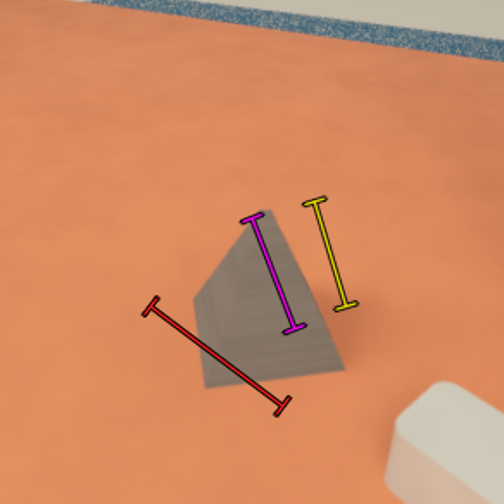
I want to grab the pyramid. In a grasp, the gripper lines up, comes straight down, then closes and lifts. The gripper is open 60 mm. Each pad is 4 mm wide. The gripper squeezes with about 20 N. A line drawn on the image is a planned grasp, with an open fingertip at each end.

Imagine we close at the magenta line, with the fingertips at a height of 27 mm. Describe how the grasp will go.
It's held firmly, and lifts cleanly.
